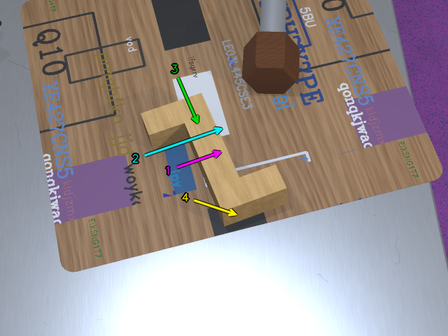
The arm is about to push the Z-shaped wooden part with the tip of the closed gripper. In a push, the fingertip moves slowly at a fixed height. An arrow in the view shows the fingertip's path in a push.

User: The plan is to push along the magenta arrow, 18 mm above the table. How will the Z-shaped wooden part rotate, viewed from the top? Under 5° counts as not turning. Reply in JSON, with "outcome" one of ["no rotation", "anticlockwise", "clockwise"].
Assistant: {"outcome": "no rotation"}
